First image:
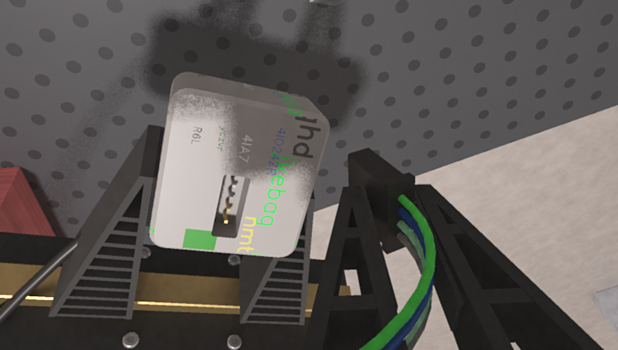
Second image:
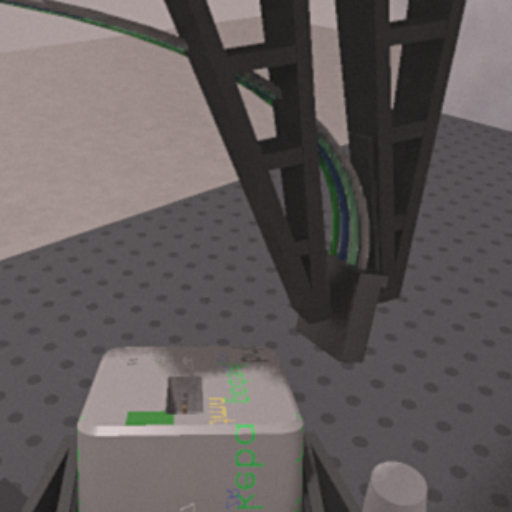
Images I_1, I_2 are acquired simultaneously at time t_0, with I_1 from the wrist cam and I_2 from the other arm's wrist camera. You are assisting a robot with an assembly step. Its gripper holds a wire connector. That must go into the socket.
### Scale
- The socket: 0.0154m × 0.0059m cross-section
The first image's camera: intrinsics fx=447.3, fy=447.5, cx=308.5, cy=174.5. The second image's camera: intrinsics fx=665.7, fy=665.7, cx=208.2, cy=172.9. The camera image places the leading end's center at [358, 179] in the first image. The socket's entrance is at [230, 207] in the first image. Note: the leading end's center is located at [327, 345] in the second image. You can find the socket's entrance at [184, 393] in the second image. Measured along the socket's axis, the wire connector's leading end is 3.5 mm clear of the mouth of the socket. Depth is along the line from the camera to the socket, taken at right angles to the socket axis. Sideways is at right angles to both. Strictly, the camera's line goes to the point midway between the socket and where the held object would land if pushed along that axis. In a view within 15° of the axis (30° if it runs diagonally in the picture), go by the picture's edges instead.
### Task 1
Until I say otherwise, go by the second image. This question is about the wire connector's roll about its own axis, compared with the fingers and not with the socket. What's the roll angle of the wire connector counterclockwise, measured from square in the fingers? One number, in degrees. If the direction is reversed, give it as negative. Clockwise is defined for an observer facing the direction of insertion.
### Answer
5
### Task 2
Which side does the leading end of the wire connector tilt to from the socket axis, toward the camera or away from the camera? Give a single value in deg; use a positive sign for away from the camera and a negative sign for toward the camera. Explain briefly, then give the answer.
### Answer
Leading end at [327, 345]
10 mm back along its center line: [339, 293]
If it were straight, that would be at [328, 291]
The difference has a component of 0.0 px away from the camera
At about 1.5 px/mm, that's 0.0 / 1.5 = 0.0 mm
Its back end leans asin(0.0 / 10) = 0° that way
So: 0
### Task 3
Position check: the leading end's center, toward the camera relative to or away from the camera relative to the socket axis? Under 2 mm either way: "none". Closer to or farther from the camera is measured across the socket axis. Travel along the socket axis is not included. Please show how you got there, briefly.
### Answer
The second image: leading end at [327, 345], socket at [184, 393]
The first image: leading end at [358, 179], socket at [230, 207]
Let g be the gap along the axis, d the offset away from the second image's camera, and s the offset to the right in the second image
s ≈ 24.4 mm
In the second image it looks 7.9 mm out along the axis: 0.92 g + 0.38 d - 0.04 s = 7.9
In the first image it looks -0.6 mm out along the axis: 0.48 g - 0.78 d + 0.39 s = -0.6
Solving: g = 3.4 mm, d = 15.1 mm
So: away
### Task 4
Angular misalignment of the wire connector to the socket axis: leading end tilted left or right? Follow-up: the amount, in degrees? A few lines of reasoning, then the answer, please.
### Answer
Leading end at [327, 345]
10 mm back along its center line: [339, 293]
If it were straight, that would be at [328, 291]
The difference has a component of 11.3 px right
At about 5.6 px/mm, that's 11.3 / 5.6 = 2.0 mm
Its back end leans asin(2.0 / 10) = 12° that way, so its leading end points left
So: 12° left
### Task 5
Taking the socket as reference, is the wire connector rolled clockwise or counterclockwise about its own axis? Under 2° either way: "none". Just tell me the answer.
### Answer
counterclockwise
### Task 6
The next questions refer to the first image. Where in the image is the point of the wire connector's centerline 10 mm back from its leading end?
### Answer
[383, 201]
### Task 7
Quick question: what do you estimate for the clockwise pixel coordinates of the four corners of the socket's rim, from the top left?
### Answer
[223, 174], [251, 178], [236, 238], [210, 236]
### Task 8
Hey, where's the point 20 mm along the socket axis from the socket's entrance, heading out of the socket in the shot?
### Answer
[240, 260]
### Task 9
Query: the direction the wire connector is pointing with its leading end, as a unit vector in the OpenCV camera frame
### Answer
[-0.42, -0.45, 0.79]
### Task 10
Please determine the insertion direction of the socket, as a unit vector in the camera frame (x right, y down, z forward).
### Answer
[-0.24, -0.41, 0.88]
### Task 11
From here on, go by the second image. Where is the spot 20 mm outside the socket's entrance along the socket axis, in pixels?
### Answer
[184, 272]
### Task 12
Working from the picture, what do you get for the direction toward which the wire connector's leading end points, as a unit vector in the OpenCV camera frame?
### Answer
[-0.20, 0.98, 0.08]
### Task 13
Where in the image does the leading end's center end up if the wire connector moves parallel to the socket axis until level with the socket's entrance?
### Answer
[327, 364]
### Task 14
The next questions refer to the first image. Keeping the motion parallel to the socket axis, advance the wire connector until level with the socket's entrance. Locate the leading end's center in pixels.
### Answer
[353, 173]
